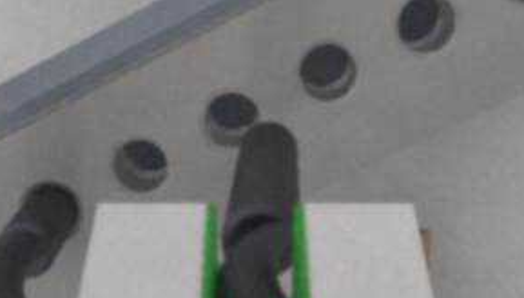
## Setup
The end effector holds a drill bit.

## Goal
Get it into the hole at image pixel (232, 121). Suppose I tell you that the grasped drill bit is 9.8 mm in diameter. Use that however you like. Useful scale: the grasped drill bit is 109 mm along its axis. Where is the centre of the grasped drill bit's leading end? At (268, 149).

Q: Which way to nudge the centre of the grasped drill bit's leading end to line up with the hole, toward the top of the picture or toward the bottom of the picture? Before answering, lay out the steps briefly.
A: Leading end at (268, 149), hole at (232, 121)
Gap along the axis ≈ 9.4 mm
Pushed straight in, it lands at (268, 136)
Its miss has a component of 14.7 px toward the bottom of the picture
Scale that way ≈ 5.57 px/mm
Offset = 14.7 / 5.57 = 2.6 mm
So: Up
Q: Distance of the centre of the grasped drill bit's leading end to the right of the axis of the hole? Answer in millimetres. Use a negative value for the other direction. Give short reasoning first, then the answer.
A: Leading end at (268, 149), hole at (232, 121)
Gap along the axis ≈ 9.4 mm
Pushed straight in, it lands at (268, 136)
Its miss has a component of 35.8 px right
Scale that way ≈ 5.6 px/mm
Offset = 35.8 / 5.6 = 6.4 mm
So: 6.4
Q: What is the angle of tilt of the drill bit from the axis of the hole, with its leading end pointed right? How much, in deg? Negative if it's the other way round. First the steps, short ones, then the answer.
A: Leading end at (268, 149)
50 mm back along its center line: (260, 247)
If it were straight, that would be at (275, 248)
The difference has a component of 14.5 px left
At about 8.4 px/mm, that's 14.5 / 8.4 = 1.7 mm
Its rear end leans asin(1.7 / 50) = 2° that way, so its leading end points right
So: 2
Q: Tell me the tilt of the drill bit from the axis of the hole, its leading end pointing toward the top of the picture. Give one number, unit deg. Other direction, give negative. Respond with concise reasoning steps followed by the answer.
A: Leading end at (268, 149)
50 mm back along its center line: (260, 247)
If it were straight, that would be at (275, 248)
The difference has a component of 1.3 px toward the top of the picture
At about 7.94 px/mm, that's 1.3 / 7.94 = 0.2 mm
Its rear end leans asin(0.2 / 50) = 0° that way
So: 0
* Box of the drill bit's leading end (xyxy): [245, 126, 291, 171]
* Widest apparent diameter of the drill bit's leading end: 46 px
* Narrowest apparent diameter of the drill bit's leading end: 45 px
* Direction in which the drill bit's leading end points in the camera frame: [0.03, -0.37, 0.93]
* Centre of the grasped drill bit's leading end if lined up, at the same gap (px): (231, 133)
